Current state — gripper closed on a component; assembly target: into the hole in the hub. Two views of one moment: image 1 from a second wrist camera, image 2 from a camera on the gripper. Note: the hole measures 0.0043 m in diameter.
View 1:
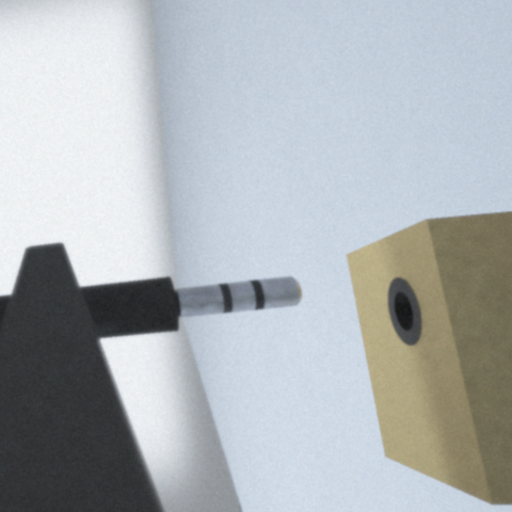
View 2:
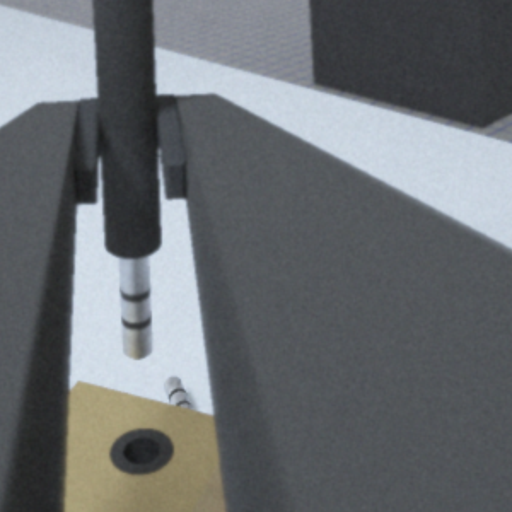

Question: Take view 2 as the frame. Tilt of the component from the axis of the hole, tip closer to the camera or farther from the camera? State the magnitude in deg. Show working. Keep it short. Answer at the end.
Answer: If it were straight, the component would be seen about 57° from end-on
It's seen about 53° from end-on
Its back end leans 57 - 53 = 4° closer to the camera, so its tip points farther from the camera
=> farther, 4°
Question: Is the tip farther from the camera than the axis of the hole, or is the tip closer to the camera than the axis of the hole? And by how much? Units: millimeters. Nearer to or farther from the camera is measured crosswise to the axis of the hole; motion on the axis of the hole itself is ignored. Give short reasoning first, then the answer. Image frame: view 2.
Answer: View 2: tip at (138, 352), hole at (141, 451)
View 1: tip at (297, 290), hole at (404, 311)
Let g be the gap along the axis, d the offset away from view 2's camera, and s the offset to the right in view 2
s ≈ 0.5 mm
In view 2 it looks 9.7 mm out along the axis: 0.79 g + 0.62 d = 9.7
In view 1 it looks -3.1 mm across the axis (down is positive): -0.85 d - 0.53 s = -3.1
Solving: g = 9.7 mm, d = 3.3 mm
=> farther, 3.3 mm
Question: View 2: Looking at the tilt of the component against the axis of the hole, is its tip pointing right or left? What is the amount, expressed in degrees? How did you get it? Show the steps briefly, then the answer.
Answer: Tip at (138, 352)
30 mm back along its center line: (127, 109)
If it were straight, that would be at (117, 103)
The difference has a component of 9.0 px right
At about 9.06 px/mm, that's 9.0 / 9.06 = 1.0 mm
Its back end leans asin(1.0 / 30) = 2° that way, so its tip points left
=> left, 2°
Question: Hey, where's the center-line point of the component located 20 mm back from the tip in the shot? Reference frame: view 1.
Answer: (122, 308)
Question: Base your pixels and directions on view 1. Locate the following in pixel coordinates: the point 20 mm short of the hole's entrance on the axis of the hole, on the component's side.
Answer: (209, 322)
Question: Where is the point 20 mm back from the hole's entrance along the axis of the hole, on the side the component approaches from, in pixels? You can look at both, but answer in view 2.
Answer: (128, 286)
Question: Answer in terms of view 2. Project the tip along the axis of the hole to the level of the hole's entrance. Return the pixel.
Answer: (144, 430)
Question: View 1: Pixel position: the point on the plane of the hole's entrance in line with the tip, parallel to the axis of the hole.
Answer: (393, 283)
